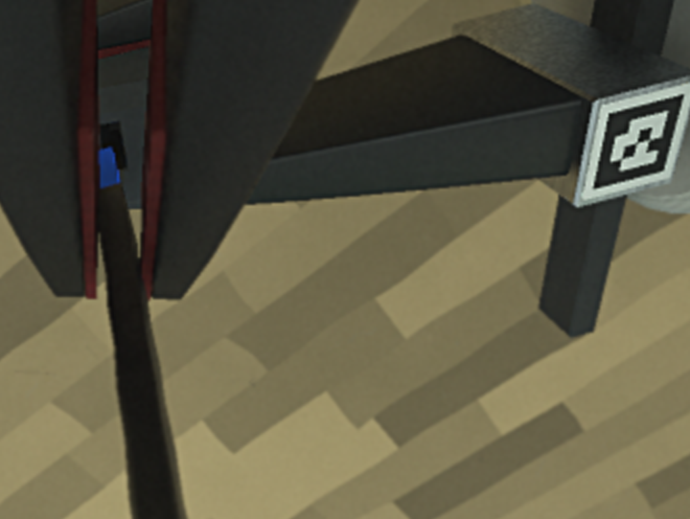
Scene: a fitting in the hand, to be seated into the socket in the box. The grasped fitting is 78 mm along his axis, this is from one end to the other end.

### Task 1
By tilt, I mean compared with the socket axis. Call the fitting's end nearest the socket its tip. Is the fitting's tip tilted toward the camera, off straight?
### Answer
No.
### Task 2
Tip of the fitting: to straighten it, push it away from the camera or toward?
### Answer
Toward
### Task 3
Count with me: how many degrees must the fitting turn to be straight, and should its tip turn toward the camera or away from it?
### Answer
1.6 degrees, toward the camera.
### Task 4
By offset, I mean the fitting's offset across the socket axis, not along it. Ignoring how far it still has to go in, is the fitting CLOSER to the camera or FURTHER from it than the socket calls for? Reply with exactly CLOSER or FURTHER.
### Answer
FURTHER
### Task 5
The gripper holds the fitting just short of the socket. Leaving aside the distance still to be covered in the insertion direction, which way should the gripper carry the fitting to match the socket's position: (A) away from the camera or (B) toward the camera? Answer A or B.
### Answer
B
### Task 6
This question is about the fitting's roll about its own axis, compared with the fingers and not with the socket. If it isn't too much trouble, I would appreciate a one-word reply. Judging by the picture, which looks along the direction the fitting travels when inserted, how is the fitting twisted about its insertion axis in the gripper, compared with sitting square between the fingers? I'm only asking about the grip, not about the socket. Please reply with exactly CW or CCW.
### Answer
CCW
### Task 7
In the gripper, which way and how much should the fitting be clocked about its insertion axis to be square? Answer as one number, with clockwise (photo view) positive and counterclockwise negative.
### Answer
15.9°
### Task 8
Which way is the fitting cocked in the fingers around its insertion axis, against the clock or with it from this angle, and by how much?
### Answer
Against the clock, 15.9°
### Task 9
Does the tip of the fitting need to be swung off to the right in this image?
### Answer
Yes.
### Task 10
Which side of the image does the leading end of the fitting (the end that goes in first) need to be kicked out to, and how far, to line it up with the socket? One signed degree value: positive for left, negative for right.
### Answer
-4.9°
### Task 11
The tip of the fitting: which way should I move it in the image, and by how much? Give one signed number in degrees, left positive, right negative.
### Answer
-4.9°
